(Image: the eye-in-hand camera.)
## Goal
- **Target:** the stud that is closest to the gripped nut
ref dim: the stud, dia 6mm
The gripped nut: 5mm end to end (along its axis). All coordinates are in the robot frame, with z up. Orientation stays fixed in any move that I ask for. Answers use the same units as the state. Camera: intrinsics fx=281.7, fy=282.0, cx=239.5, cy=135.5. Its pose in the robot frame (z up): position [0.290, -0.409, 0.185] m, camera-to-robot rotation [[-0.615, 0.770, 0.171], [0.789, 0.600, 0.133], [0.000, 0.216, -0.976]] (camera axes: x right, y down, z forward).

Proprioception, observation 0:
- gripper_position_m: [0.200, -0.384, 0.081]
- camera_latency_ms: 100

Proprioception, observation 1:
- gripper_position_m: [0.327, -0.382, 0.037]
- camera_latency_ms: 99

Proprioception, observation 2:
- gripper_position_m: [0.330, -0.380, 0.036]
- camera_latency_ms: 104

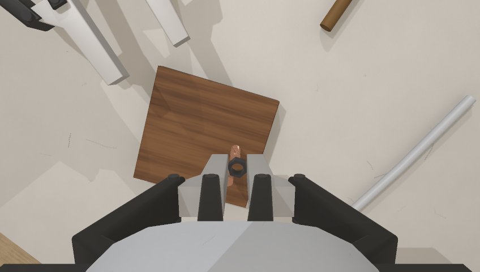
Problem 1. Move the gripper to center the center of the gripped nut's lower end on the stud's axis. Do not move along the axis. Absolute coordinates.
[0.328, -0.383, 0.036]
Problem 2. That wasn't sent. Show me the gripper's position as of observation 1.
[0.327, -0.382, 0.037]
